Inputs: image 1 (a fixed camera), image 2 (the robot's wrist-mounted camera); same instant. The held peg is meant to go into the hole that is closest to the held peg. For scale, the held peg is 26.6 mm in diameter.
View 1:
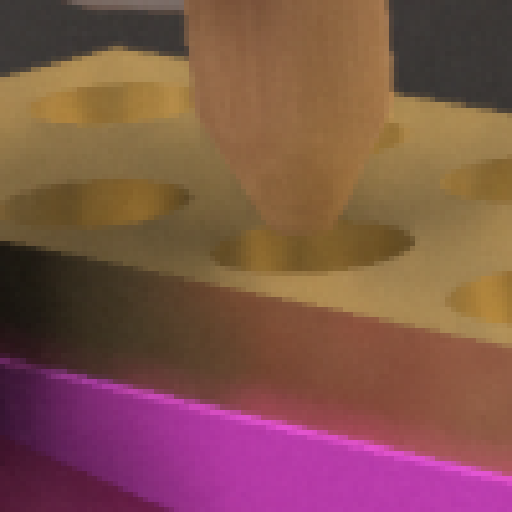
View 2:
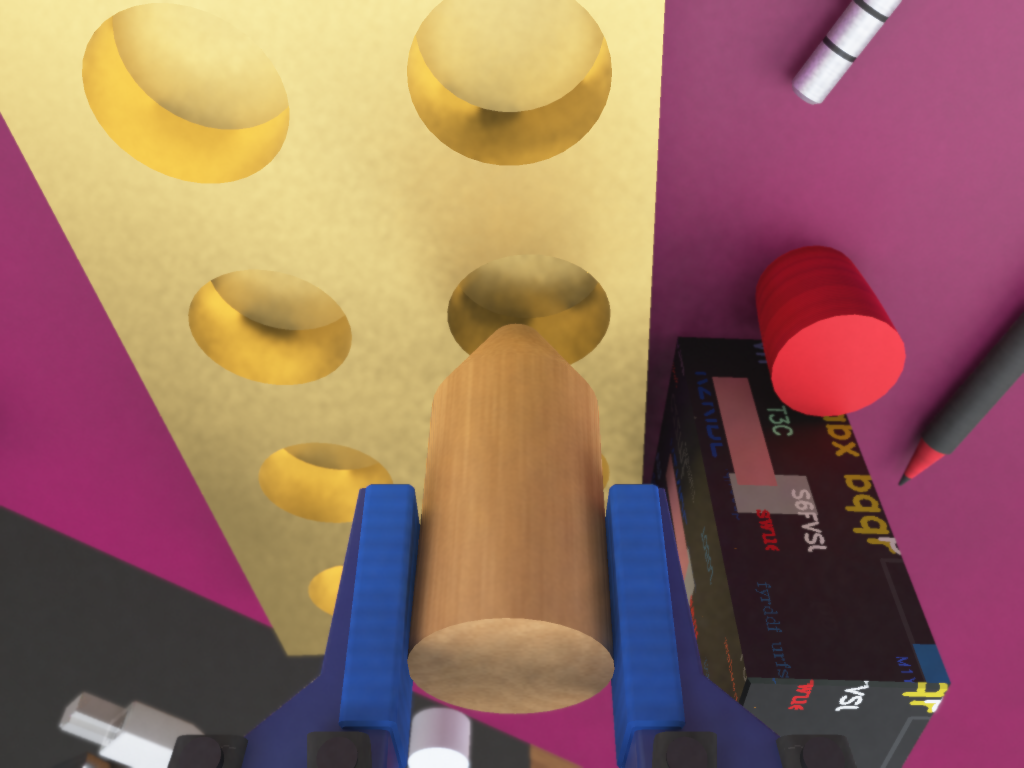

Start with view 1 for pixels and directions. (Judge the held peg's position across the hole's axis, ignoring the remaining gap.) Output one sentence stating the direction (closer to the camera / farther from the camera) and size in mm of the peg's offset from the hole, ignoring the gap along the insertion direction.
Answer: The peg is 4.6 mm farther from the camera.

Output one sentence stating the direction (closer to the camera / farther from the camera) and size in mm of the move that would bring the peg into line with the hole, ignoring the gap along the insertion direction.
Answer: Move it 4.6 mm closer to the camera.

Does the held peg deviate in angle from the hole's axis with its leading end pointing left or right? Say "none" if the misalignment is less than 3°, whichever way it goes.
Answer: none
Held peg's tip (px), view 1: (303, 226)
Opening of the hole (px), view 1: (312, 247)
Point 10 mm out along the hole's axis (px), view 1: (306, 172)
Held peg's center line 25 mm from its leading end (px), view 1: (288, 37)
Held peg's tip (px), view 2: (516, 342)
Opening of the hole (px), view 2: (528, 317)
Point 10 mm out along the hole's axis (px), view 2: (529, 360)
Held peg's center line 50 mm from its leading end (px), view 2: (511, 603)
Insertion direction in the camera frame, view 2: [0.00, -0.74, 0.68]
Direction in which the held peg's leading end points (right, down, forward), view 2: [0.02, -0.73, 0.68]
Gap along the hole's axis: 1.6 mm
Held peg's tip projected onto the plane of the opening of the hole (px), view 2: (516, 335)
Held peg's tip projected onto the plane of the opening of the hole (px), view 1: (304, 239)
